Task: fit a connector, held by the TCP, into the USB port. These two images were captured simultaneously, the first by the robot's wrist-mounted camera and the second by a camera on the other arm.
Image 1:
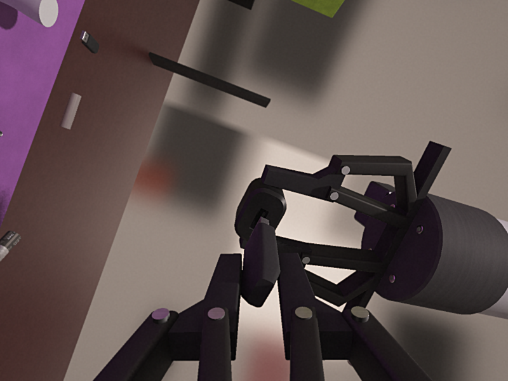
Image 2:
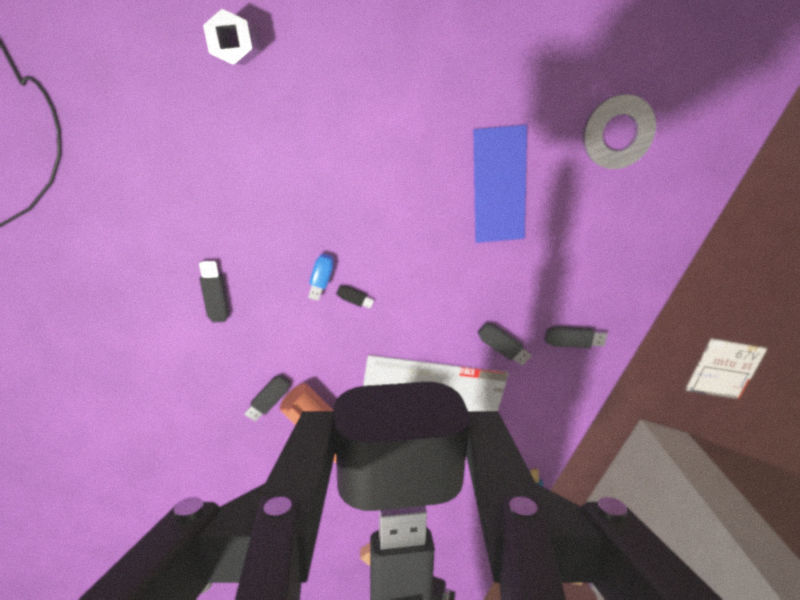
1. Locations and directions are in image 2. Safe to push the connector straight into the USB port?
Yes. It's lined up and straight, so slide it straight in.

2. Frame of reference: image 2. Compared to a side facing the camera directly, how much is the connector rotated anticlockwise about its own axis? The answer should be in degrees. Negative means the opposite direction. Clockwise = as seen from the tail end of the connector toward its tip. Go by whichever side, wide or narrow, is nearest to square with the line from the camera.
-10

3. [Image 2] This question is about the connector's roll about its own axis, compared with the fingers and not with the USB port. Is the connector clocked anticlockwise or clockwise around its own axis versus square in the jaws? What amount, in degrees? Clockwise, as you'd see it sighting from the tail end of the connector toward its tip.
27 degrees clockwise
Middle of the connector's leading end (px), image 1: (259, 228)
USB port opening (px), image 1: (259, 219)
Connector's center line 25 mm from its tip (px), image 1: (259, 254)
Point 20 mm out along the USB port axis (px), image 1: (259, 237)
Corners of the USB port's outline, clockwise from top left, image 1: (260, 207), (269, 211), (258, 232), (249, 228)
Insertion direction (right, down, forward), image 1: [0.00, -0.30, 0.95]
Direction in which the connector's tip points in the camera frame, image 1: [0.01, -0.30, 0.95]
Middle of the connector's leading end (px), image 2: (403, 508)
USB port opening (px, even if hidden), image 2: (403, 478)
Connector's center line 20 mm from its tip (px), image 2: (401, 560)
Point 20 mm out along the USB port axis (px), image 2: (402, 534)
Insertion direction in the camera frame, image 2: [0.02, -0.91, -0.41]
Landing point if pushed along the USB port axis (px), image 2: (404, 478)
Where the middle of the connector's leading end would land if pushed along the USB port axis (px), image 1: (259, 220)
